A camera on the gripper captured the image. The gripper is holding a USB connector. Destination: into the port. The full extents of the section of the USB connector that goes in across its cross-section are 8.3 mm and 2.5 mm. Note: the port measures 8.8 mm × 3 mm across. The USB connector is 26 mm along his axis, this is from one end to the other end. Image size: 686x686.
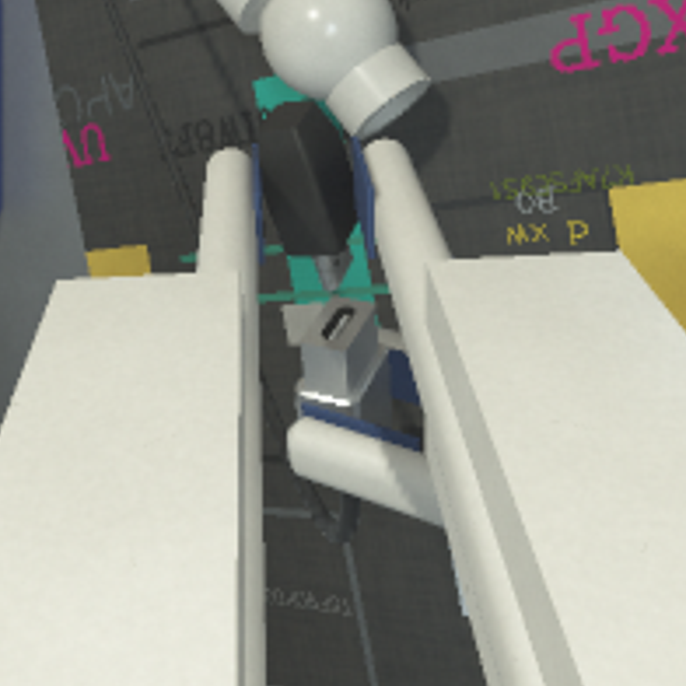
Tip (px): (338, 274)
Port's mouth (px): (338, 322)
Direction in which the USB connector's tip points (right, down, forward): [0.33, 0.84, 0.43]
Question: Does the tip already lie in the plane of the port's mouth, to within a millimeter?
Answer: No
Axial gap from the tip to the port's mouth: 12 mm
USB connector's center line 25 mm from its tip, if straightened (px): (325, 109)
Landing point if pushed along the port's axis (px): (344, 343)
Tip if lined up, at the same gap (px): (333, 254)
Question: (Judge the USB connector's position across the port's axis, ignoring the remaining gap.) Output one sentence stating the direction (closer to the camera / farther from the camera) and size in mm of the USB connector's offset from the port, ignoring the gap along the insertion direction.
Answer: The USB connector is 5 mm closer to the camera.
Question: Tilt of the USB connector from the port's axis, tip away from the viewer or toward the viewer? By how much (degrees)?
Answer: Away, 3°
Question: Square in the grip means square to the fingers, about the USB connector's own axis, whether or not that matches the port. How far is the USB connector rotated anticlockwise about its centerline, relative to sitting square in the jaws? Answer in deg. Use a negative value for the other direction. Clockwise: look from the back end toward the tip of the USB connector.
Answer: -24
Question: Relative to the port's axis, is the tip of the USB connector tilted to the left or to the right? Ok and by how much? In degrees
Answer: Right, 11°
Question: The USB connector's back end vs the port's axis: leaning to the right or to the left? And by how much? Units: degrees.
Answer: Left, 11°
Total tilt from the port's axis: 12°
